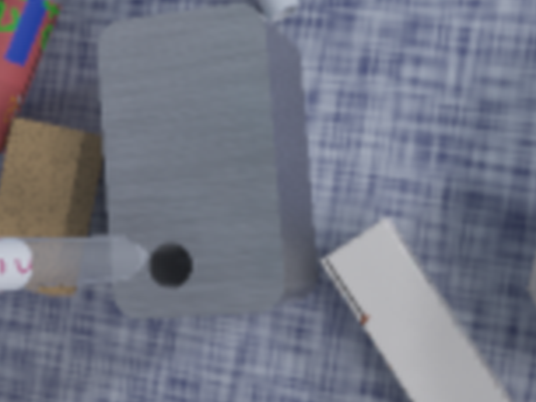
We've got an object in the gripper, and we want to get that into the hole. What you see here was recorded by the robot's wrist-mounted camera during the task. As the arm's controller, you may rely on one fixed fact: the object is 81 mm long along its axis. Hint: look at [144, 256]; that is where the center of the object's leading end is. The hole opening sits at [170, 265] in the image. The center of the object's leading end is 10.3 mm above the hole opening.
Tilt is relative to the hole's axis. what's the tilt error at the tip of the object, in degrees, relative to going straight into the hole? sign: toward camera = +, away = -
+13°
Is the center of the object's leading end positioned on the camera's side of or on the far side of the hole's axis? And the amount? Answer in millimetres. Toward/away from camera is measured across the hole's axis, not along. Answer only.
far side, 1.9 mm
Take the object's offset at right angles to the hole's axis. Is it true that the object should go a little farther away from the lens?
No
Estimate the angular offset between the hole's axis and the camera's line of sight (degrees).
20°
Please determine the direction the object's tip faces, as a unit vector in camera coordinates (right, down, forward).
[0.47, 0.03, 0.88]
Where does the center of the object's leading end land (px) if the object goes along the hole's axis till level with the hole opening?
[161, 255]
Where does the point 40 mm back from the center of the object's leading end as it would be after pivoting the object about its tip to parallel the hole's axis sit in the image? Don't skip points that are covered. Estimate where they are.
[57, 262]
